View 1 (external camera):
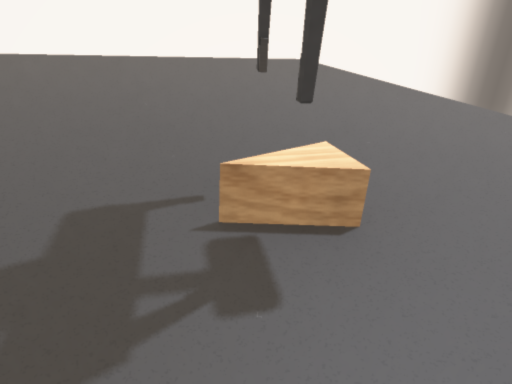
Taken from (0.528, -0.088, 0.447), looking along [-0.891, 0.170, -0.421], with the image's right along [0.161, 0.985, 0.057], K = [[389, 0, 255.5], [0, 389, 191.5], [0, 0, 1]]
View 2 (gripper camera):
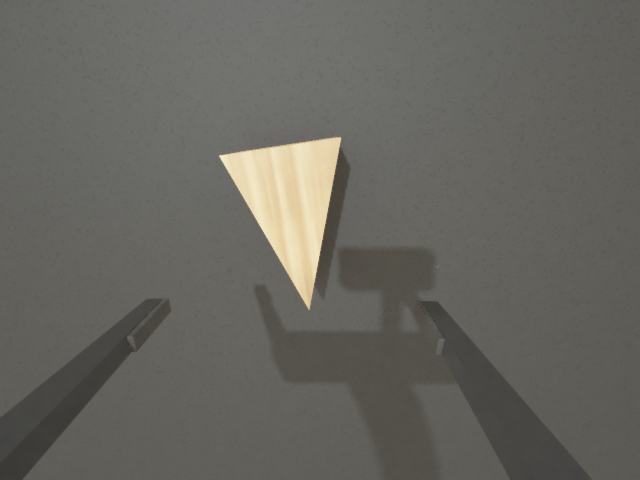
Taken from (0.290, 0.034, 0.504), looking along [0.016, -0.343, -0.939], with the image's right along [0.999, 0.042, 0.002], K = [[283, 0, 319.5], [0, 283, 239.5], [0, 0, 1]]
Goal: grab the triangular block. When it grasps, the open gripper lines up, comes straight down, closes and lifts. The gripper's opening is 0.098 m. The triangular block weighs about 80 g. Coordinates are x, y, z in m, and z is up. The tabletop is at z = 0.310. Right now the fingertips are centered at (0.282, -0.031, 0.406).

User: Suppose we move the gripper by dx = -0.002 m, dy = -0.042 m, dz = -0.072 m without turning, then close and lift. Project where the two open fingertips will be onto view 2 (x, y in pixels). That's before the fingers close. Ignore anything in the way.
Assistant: (227, 297) and (369, 299)

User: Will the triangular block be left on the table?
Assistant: Yes.

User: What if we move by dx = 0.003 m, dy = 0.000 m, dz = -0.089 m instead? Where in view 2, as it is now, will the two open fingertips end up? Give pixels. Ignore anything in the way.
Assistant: (238, 232) and (378, 234)

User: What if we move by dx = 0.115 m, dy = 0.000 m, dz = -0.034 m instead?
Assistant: (425, 275) and (612, 277)
